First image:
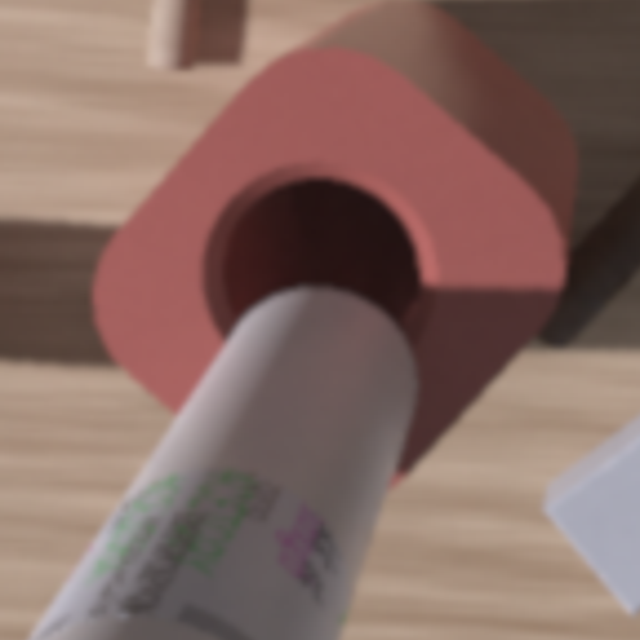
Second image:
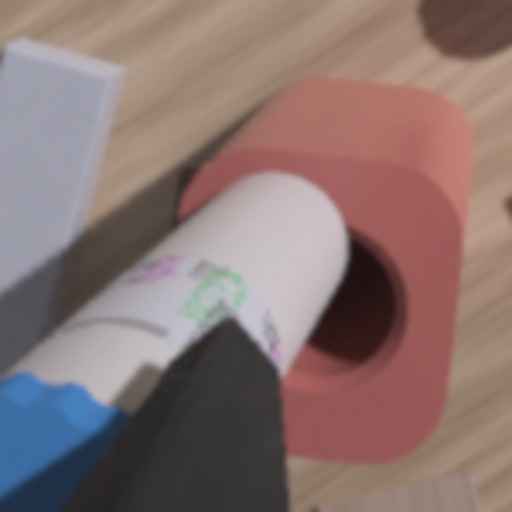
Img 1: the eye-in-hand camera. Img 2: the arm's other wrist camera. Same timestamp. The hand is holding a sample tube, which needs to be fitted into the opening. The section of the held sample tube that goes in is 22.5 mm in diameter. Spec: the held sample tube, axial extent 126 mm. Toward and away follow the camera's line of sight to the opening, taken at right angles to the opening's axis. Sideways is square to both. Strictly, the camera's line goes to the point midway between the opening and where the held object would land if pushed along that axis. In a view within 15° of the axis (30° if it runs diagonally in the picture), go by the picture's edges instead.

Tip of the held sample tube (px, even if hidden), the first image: (320, 380)
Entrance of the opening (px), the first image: (319, 278)
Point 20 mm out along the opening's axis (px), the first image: (293, 315)
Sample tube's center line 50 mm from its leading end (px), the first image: (244, 538)
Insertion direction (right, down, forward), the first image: [0.01, -0.19, 0.98]
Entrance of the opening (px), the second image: (320, 307)
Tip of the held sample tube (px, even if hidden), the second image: (273, 245)
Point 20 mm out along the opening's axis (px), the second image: (304, 347)
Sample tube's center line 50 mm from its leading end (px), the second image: (205, 327)
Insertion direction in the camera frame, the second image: [0.03, -0.11, 0.99]
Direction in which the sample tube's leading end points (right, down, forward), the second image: [0.06, -0.07, 1.00]
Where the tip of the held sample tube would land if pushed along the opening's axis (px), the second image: (274, 244)
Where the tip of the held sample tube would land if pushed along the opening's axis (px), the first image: (320, 379)
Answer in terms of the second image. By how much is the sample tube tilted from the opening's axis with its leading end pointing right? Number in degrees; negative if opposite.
2
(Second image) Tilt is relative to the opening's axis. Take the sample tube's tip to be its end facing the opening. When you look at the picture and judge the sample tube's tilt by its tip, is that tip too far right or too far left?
The tip is too far right.
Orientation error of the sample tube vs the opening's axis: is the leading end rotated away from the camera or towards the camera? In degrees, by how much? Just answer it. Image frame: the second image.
Away, 1°
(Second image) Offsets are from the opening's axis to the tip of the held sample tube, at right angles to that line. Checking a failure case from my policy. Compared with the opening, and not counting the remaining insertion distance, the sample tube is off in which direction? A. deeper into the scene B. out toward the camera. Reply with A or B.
B
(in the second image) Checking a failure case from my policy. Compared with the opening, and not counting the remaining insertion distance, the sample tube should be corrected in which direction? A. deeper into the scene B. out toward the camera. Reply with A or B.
A
